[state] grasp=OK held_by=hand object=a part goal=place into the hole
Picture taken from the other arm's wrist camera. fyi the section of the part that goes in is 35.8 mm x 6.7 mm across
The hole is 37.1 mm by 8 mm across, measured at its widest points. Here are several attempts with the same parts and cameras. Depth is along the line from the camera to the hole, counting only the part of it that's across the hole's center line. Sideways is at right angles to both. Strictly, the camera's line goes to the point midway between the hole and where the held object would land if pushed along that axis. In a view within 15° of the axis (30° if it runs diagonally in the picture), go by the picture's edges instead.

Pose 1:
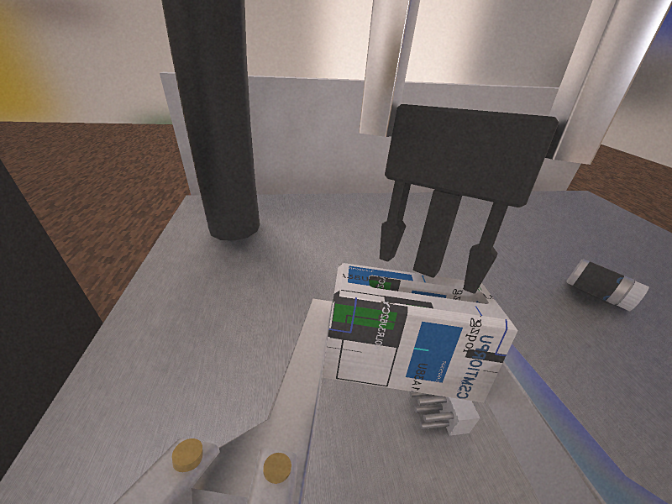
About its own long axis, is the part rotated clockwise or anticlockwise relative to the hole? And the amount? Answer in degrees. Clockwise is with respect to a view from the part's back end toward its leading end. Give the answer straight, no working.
29° clockwise

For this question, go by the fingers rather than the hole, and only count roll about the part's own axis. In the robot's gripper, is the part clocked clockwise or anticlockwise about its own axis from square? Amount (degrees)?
15° clockwise

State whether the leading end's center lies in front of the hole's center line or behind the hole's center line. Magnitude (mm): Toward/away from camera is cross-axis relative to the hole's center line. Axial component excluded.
6.4 mm behind
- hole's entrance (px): x=426, y=289
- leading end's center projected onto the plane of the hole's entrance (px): x=423, y=278

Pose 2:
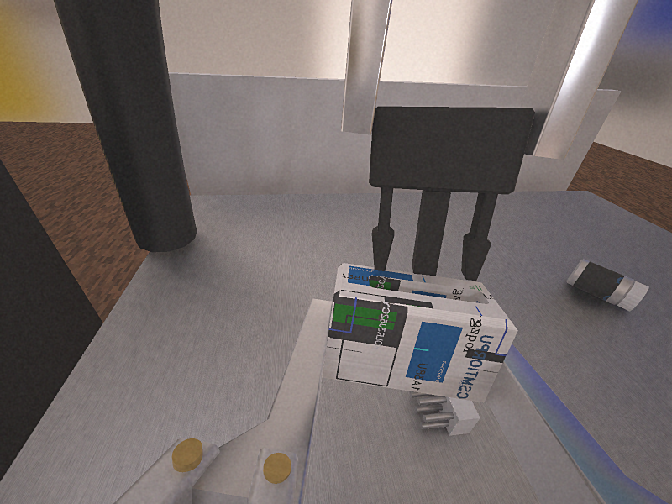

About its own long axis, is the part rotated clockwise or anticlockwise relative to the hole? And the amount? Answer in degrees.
6° clockwise

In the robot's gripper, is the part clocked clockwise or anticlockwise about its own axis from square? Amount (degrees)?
5° clockwise

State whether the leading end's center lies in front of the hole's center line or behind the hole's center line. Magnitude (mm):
5.7 mm behind
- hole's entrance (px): x=426, y=289
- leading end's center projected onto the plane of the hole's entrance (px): x=420, y=279
